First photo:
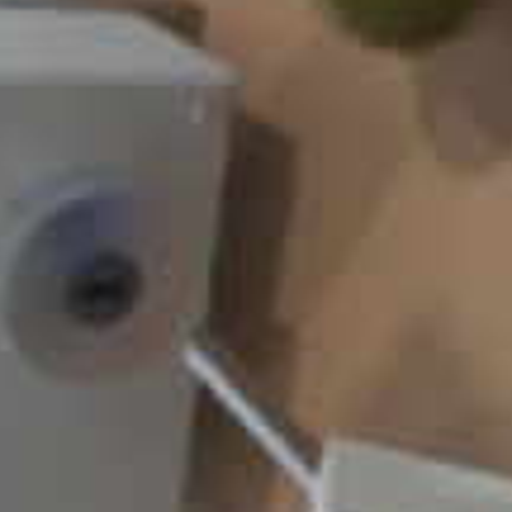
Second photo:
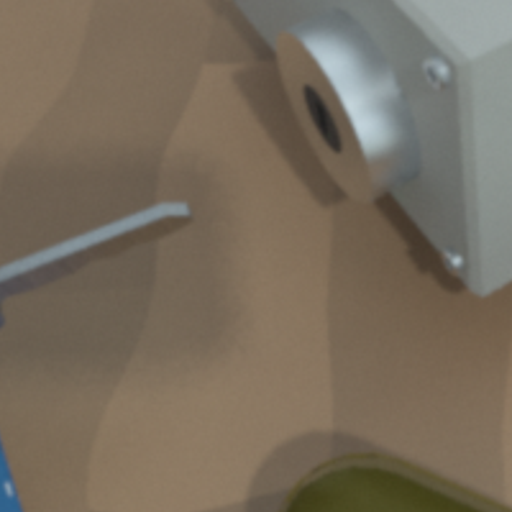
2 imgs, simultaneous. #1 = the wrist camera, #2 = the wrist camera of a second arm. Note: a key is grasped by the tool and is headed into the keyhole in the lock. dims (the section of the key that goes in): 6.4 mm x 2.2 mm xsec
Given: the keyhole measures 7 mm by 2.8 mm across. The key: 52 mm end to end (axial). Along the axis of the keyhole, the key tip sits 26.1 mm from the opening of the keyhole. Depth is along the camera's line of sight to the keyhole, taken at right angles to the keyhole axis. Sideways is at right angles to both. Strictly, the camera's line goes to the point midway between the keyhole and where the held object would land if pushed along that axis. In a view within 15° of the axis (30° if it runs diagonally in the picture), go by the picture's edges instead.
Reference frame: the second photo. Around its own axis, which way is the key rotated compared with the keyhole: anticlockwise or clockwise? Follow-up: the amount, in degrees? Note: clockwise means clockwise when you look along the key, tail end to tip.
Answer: Unclear from this view: somewhere between 25 deg clockwise and 4 deg anticlockwise. A closer look or another angle would help.
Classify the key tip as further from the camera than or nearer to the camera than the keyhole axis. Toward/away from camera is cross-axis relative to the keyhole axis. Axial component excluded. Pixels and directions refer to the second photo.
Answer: nearer
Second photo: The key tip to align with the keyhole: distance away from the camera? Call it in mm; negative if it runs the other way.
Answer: 3.6
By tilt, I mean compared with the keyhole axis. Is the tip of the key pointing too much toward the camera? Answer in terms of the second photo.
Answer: Yes
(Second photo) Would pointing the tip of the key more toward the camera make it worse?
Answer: Yes
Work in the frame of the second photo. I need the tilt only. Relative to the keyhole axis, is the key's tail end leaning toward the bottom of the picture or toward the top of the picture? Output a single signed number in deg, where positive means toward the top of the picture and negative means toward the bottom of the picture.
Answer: 5
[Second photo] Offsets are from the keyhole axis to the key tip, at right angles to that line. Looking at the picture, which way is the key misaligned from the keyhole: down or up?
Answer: Down
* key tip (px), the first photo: (191, 333)
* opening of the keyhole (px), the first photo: (103, 290)
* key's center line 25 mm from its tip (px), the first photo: (308, 457)
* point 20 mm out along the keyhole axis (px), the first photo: (167, 348)
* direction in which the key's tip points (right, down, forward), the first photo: [-0.65, -0.65, 0.39]
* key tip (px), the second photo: (190, 212)
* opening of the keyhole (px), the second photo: (322, 119)
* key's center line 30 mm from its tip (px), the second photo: (6, 284)
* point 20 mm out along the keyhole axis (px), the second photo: (211, 173)
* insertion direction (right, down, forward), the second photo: [0.84, -0.44, 0.32]
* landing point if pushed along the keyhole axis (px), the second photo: (338, 138)
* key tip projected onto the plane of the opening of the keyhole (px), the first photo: (106, 257)
